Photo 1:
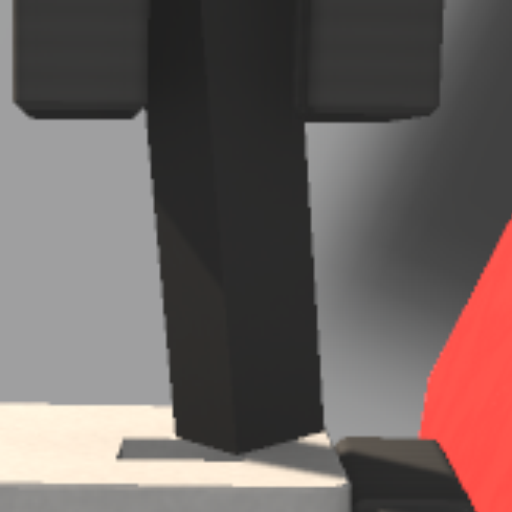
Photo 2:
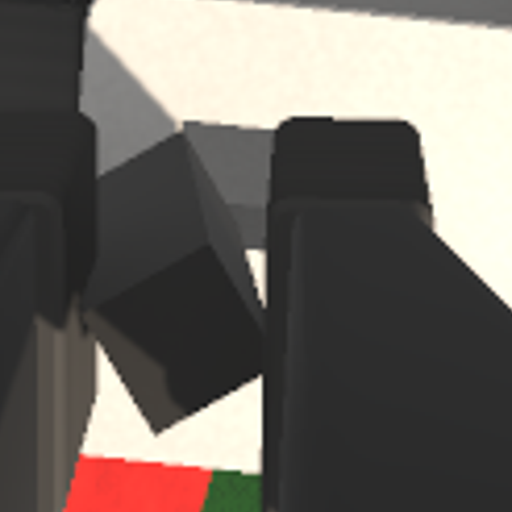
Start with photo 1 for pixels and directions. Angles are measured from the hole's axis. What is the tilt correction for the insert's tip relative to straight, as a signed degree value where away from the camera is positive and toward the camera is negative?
-5°
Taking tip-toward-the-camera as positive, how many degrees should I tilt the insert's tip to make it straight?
5 degrees
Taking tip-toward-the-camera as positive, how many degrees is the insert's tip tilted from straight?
-5 degrees
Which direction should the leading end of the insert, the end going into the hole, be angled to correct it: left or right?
left
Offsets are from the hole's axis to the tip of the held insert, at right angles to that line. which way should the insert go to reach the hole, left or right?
left
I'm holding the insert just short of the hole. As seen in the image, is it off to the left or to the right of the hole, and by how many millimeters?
To the right, 5.0 mm
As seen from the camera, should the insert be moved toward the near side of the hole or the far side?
near
